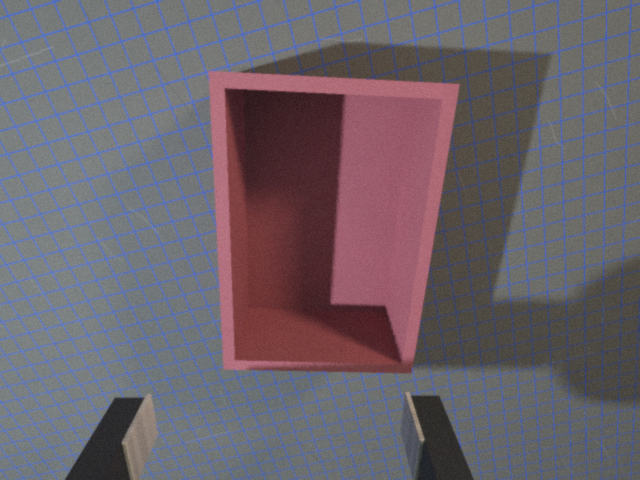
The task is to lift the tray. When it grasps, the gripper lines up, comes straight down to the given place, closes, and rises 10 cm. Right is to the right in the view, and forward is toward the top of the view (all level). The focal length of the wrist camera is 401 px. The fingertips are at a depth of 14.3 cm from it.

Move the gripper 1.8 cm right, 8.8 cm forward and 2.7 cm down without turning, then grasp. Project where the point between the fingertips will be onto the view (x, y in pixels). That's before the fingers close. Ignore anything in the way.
(329, 150)

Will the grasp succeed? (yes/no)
yes
